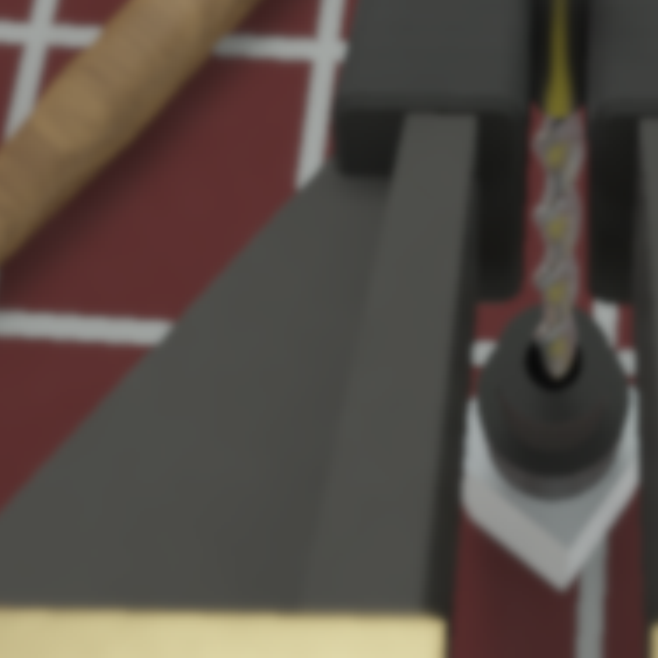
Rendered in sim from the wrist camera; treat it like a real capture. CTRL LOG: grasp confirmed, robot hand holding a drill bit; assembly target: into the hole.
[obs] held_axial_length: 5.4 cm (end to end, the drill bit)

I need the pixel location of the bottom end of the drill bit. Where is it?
[553, 358]
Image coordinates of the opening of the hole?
[553, 361]
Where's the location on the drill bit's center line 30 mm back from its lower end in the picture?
[558, 99]
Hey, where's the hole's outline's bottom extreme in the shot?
[553, 391]
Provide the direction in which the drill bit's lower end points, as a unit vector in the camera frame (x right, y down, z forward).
[-0.01, 0.66, 0.75]
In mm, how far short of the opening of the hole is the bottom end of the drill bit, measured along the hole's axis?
Can't tell exactly when looking along the axis: about 0 to 10 mm. A side view would help.
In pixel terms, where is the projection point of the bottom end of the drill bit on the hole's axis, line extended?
[553, 357]
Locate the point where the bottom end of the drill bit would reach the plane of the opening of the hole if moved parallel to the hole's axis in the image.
[553, 362]
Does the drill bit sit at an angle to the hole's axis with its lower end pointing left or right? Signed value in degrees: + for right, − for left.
0
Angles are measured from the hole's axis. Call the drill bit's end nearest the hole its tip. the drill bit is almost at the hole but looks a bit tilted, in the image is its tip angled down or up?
its tip is angled down.
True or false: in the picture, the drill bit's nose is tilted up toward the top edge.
False
